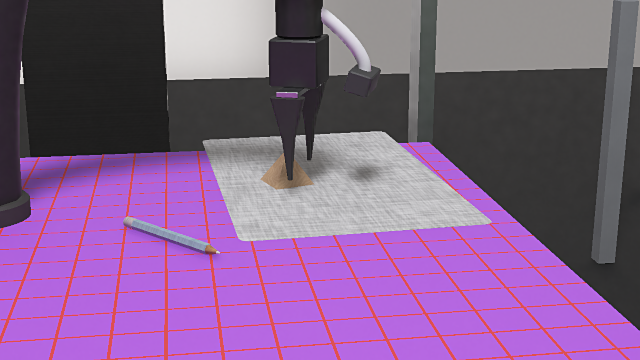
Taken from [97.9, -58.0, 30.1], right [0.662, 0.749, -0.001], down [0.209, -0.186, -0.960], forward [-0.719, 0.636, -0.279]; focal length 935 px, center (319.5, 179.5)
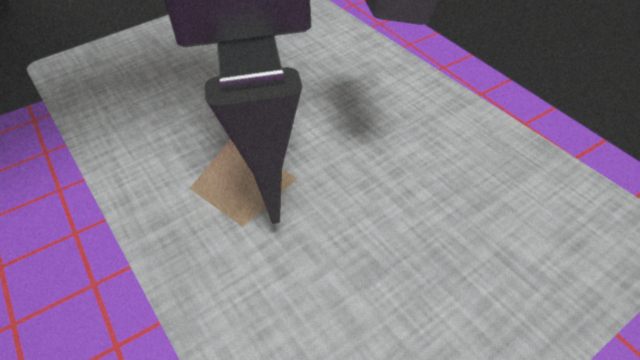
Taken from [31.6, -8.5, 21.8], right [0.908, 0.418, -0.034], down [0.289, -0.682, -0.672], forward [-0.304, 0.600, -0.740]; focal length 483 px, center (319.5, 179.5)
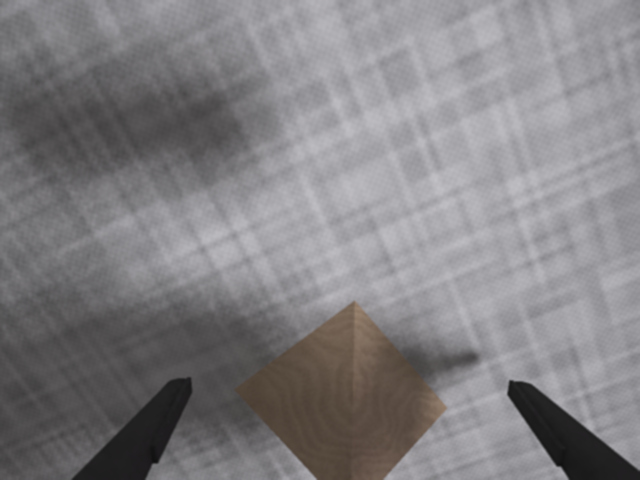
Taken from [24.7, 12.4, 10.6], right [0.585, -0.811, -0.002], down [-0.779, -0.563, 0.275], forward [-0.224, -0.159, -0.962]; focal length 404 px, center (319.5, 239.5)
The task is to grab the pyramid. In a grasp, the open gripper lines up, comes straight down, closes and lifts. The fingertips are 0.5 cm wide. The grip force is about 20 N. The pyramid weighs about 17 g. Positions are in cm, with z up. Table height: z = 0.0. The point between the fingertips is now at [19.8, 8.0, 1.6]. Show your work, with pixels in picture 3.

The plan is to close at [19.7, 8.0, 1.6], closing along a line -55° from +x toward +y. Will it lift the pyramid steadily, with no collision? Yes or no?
Open fingertips: [189, 387] and [503, 390]
Their height above the table: 1.6 cm
Way in: clear.
The fingers overlap it by 0.8 cm from their tips.
They meet a corner or a slope.
That's too steep for friction to hold.
Answer: No
